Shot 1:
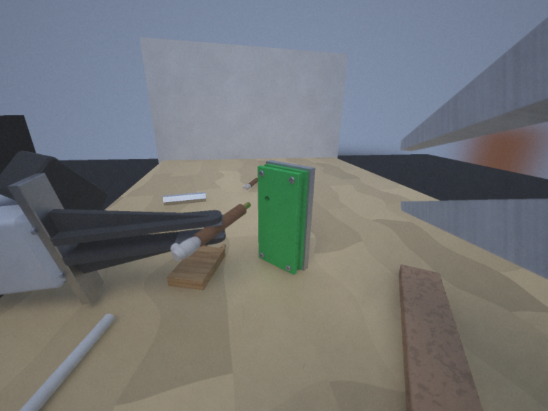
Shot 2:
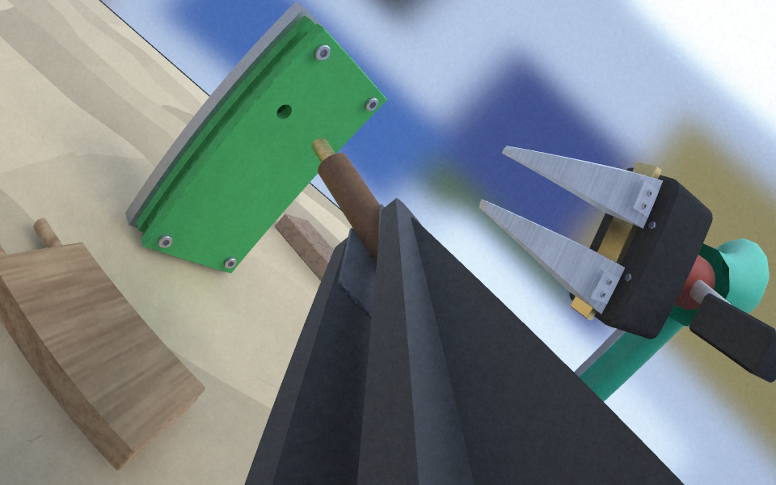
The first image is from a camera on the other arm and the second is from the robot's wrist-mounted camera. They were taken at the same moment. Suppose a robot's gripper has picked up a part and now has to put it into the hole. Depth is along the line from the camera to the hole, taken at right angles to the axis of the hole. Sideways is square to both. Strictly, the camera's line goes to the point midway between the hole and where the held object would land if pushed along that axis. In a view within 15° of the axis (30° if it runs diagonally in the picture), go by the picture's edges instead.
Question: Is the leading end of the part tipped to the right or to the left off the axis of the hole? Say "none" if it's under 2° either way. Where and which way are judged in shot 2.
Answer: right
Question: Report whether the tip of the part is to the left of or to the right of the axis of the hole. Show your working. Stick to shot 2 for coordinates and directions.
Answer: Leading end at (318, 143), hole at (284, 111)
Gap along the axis ≈ 21.4 mm
Pushed straight in, it lands at (286, 108)
Its miss has a component of 3.5 px to the right
Scale that way ≈ 3.23 px/mm
Offset = 3.5 / 3.23 = 1.1 mm
Final answer: right
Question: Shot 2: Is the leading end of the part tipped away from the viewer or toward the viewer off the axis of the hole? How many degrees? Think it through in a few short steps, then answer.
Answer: Leading end at (318, 143)
30 mm back along its center line: (372, 225)
If it were straight, that would be at (379, 209)
The difference has a component of 10.1 px away from the viewer
At about 2.29 px/mm, that's 10.1 / 2.29 = 4.4 mm
Its back end leans asin(4.4 / 30) = 8° that way, so its leading end points toward the viewer
Final answer: toward, 8°
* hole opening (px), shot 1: (267, 198)
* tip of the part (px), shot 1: (248, 204)
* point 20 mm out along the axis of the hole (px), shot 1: (250, 205)
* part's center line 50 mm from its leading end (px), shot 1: (200, 238)
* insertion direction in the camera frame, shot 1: [0.62, -0.26, 0.74]
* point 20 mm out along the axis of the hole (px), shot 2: (313, 144)
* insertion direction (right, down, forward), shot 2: [-0.57, -0.65, 0.49]
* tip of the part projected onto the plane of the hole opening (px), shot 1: (266, 197)
